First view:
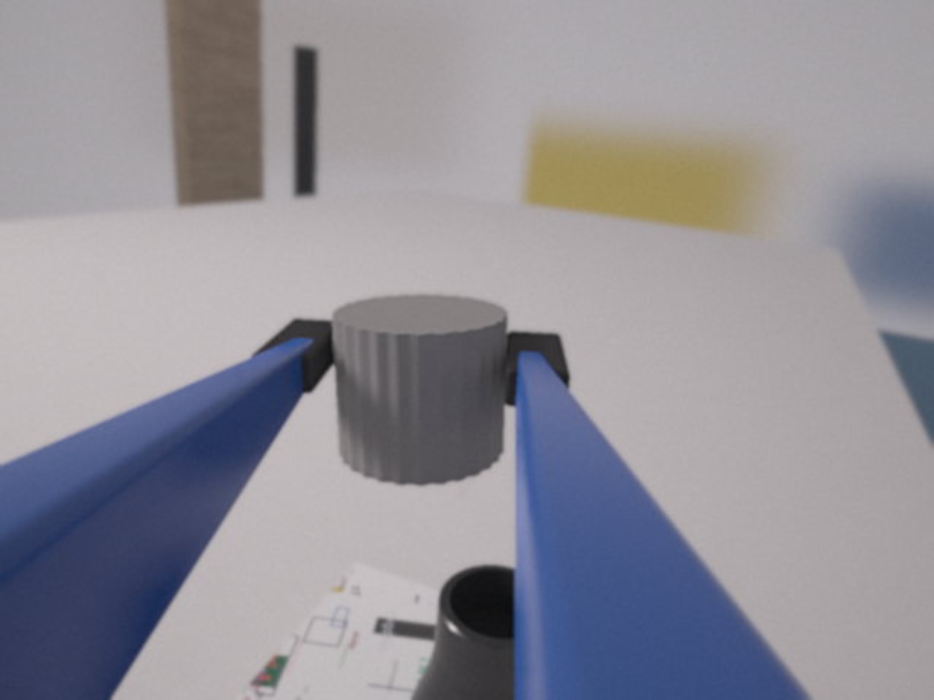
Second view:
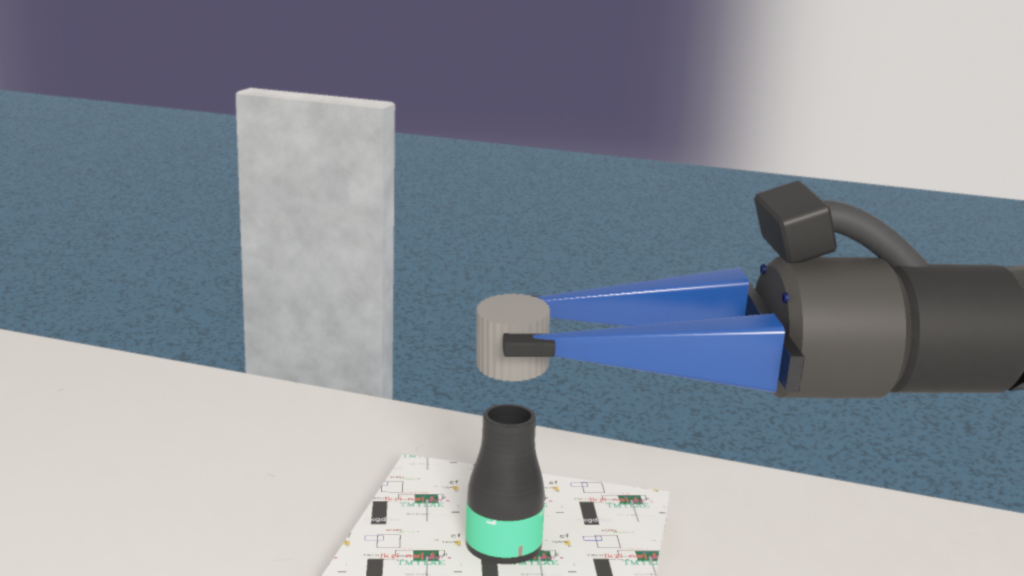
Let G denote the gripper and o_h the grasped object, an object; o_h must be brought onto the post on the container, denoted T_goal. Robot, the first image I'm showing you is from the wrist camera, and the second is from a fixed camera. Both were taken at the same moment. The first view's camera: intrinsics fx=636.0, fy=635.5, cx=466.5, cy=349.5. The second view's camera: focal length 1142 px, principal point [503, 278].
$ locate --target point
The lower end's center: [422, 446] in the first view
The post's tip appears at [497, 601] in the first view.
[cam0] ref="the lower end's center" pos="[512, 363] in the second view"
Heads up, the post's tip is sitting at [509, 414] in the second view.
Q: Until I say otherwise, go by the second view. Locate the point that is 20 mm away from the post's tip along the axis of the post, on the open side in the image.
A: [511, 376]
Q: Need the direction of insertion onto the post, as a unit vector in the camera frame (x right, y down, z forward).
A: [-0.04, 0.95, 0.32]
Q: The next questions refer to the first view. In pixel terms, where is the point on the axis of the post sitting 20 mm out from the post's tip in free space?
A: [508, 522]
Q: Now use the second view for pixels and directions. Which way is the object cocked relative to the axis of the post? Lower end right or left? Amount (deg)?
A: Right, 1.9 degrees
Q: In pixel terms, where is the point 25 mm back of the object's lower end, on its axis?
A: [513, 313]
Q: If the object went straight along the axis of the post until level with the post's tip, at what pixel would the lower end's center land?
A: [509, 432]
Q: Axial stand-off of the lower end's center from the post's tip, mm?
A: 34.4 mm
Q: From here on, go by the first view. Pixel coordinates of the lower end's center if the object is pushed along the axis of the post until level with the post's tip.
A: [411, 586]
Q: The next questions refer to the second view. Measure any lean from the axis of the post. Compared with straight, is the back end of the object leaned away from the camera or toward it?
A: Toward the camera
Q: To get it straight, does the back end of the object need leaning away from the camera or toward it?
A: Away from the camera
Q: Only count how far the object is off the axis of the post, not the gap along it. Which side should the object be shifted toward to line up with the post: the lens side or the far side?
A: the far side
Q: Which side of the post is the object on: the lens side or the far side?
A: the lens side
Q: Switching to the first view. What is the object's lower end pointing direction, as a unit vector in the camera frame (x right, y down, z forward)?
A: [-0.01, 0.96, 0.29]
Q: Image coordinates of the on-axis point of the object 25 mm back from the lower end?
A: [420, 324]
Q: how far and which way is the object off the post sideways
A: 18.8 mm left
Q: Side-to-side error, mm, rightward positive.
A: -18.8 mm
